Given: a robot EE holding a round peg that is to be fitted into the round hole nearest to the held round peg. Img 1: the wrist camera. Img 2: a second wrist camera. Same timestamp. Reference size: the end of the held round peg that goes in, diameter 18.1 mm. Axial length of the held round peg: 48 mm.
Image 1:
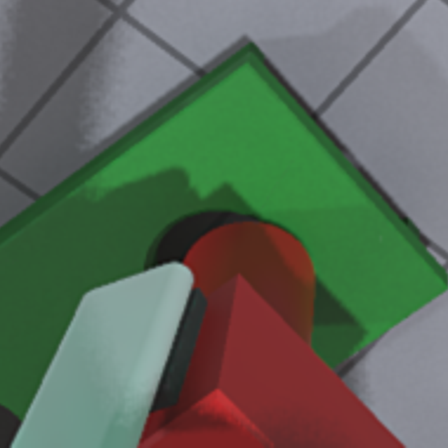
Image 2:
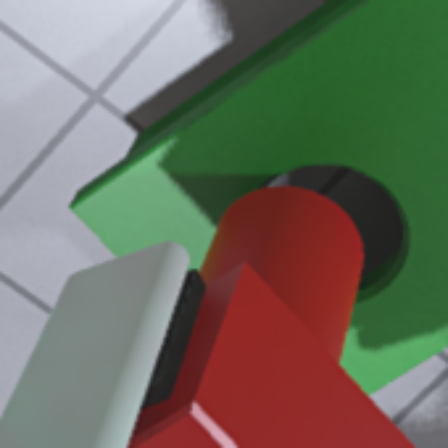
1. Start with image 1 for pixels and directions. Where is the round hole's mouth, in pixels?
(219, 275)
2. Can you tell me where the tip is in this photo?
(248, 281)
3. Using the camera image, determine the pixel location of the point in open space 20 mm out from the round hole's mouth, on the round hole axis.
(193, 375)
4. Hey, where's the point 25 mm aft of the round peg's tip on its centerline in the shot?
(226, 411)
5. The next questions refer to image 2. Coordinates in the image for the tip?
(288, 250)
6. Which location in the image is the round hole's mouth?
(325, 235)
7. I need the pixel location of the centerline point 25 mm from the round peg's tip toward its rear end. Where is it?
(239, 405)
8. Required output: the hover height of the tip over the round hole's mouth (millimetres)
2.4 mm
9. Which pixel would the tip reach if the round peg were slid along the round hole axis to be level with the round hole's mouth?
(292, 239)
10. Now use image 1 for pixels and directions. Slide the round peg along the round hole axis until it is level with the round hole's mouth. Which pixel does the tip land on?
(250, 271)
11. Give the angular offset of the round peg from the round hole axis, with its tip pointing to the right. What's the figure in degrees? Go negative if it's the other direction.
-2
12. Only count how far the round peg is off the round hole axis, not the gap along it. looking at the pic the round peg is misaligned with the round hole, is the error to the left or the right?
to the right
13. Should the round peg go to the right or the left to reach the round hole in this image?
The left
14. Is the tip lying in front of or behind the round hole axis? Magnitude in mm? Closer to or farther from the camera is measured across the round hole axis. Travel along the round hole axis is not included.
In front, 1.5 mm
